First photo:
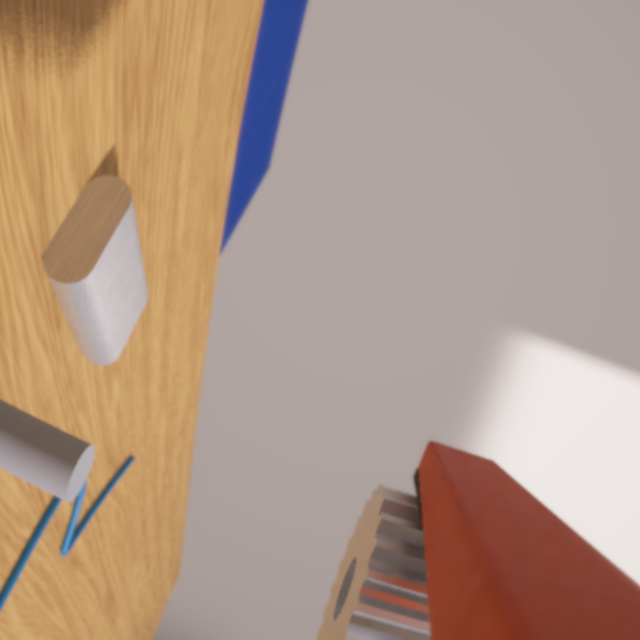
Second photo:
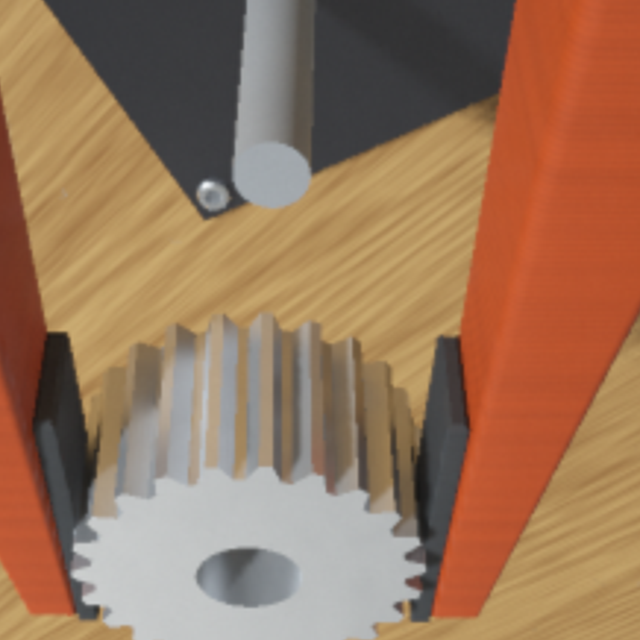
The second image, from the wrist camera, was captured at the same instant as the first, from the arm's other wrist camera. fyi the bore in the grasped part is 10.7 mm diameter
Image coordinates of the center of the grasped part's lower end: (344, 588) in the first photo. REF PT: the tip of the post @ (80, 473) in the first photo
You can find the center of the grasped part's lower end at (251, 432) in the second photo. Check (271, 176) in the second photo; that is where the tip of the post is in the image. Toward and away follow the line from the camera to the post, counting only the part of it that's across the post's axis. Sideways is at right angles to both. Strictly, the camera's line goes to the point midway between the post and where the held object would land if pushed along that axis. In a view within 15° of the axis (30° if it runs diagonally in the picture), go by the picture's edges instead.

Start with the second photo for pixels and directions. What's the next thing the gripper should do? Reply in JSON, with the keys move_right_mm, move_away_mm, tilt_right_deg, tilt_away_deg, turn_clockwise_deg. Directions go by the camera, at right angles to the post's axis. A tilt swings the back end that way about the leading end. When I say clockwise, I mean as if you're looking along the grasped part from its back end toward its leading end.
{"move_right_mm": 0.6, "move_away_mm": 1.0, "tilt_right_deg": -2, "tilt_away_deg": 0, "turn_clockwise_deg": 0}
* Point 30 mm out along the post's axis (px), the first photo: (255, 549)
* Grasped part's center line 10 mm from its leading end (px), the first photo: (405, 606)
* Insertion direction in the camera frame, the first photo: [-0.93, -0.37, 0.00]
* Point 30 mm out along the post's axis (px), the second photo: (262, 340)
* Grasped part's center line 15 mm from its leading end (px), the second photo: (249, 544)
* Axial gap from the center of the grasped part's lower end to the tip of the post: 45.0 mm
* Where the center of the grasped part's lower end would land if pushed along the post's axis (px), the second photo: (267, 169)
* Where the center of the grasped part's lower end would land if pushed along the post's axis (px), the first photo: (77, 478)
